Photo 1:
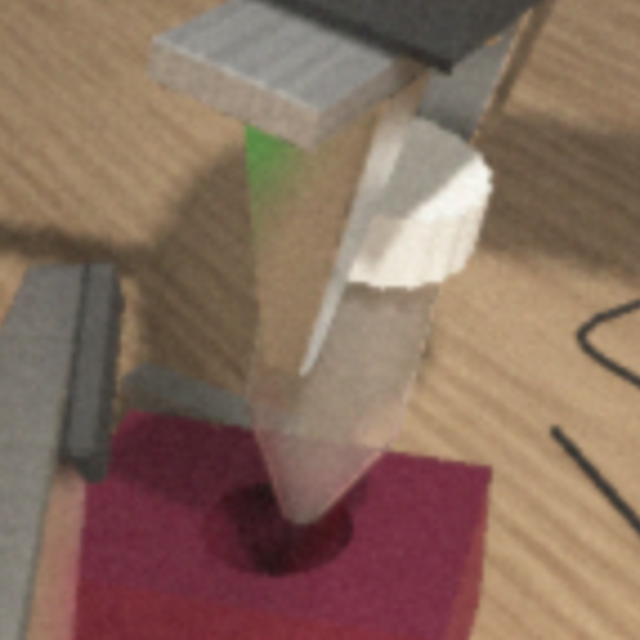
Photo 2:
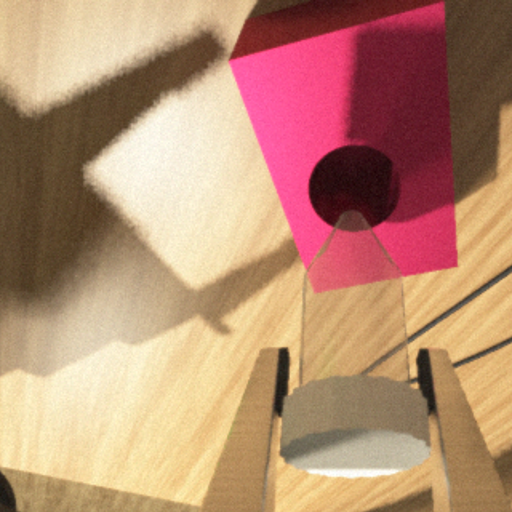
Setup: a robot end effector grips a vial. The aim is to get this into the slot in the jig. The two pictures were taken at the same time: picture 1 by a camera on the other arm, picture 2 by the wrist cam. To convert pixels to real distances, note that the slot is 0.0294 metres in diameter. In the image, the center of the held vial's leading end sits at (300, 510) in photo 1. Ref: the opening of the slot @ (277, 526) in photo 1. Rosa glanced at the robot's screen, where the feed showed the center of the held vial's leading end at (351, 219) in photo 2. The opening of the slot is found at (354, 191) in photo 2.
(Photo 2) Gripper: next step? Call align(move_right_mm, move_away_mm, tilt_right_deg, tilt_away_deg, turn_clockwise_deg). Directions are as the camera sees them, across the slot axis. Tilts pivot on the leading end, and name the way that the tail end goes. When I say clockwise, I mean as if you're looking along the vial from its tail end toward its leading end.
align(1.2, -5.4, 1, -11, 0)
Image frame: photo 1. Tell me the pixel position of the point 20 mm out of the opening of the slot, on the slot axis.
(277, 442)
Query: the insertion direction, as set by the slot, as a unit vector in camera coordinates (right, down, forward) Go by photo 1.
[-0.05, 0.85, 0.53]
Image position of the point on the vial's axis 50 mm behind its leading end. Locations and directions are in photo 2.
(353, 355)
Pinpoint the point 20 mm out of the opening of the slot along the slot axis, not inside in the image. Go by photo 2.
(356, 228)
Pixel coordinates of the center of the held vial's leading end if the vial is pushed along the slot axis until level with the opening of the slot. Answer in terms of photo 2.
(351, 207)
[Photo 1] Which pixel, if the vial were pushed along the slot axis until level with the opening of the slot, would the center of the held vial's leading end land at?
(300, 537)
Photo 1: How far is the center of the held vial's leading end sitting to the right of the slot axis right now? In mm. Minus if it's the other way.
4.4
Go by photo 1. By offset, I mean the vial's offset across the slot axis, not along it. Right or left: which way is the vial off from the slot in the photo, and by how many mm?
Right, 4.4 mm
